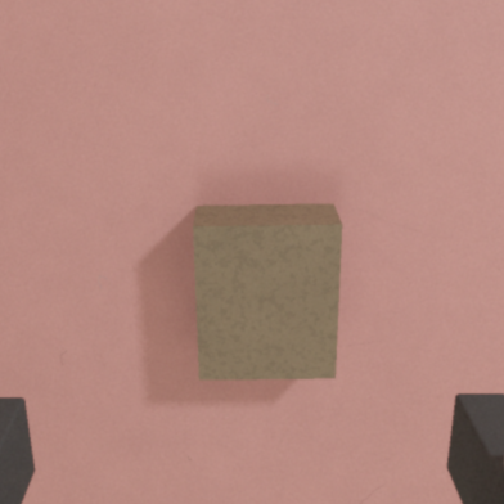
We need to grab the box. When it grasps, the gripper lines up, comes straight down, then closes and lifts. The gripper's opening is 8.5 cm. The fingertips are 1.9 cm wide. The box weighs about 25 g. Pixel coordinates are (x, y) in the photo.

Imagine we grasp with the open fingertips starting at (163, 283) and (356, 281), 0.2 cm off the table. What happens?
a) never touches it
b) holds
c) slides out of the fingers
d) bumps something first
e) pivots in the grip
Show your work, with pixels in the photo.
Way in: clear.
The fingers overlap it by 2.2 cm from their tips.
Width at the pads: 5.8 cm
Once gripped, the pads press on it head-on.
Weight: about 25 g
Center of mass: (266, 292), 0.1 cm horizontally from the middle of where it's gripped
The pads can hold that.
Answer: b
